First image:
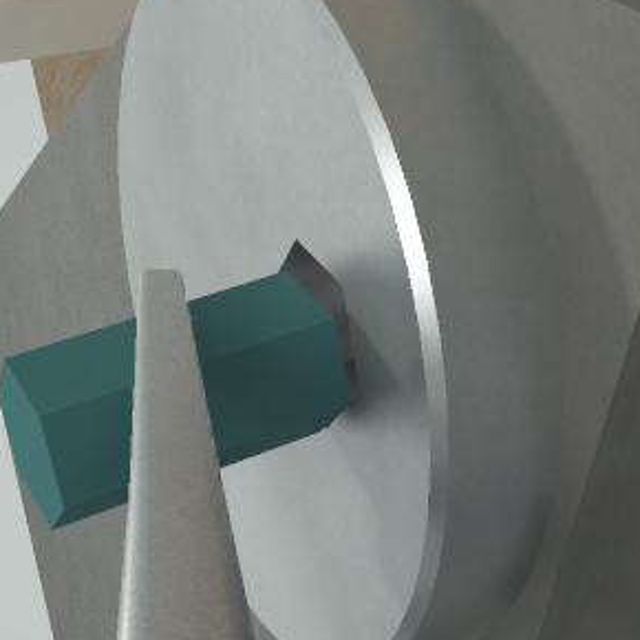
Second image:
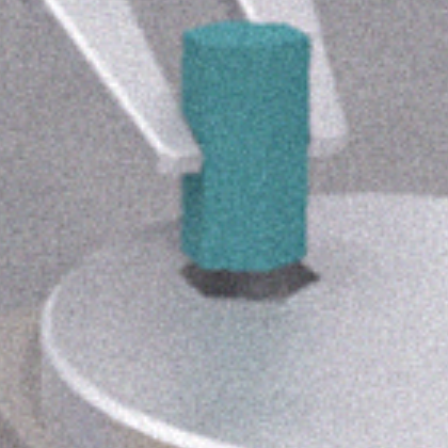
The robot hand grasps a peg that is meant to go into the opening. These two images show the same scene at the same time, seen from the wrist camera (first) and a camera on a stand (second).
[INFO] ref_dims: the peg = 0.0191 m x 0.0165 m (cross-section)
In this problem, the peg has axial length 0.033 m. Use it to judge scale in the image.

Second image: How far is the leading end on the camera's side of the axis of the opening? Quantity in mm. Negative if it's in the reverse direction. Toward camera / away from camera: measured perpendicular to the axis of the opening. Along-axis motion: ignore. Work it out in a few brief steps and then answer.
The second image: leading end at [243, 253], opening at [248, 274]
The first image: leading end at [303, 352], opening at [311, 334]
Let g be the gap along the axis, d the offset away from the second image's camera, and s the offset to the right in the second image
s ≈ -0.8 mm
In the second image it looks 3.0 mm out along the axis: 0.92 g + 0.39 d = 3.0
In the first image it looks 1.7 mm across the axis (down is positive): 0.9 d + 0.44 s = 1.7
Solving: g = 2.3 mm, d = 2.3 mm
=> -2.3
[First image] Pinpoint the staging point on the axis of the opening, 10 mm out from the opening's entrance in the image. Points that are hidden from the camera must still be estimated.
[231, 353]
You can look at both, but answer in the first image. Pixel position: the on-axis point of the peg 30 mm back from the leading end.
[56, 436]
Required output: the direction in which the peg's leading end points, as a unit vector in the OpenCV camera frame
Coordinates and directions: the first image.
[0.91, -0.30, 0.29]
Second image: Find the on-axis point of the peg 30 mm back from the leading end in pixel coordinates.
[246, 54]
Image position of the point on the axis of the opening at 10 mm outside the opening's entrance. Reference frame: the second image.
[250, 211]
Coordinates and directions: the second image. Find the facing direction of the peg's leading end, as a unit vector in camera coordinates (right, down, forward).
[0.02, 0.91, 0.41]
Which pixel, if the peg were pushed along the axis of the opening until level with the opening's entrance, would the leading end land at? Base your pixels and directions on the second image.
[243, 268]
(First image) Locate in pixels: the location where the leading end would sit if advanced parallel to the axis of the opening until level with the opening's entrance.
[321, 348]
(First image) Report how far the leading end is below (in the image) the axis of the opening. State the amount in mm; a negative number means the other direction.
1.8
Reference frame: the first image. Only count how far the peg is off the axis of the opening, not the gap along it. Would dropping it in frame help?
No
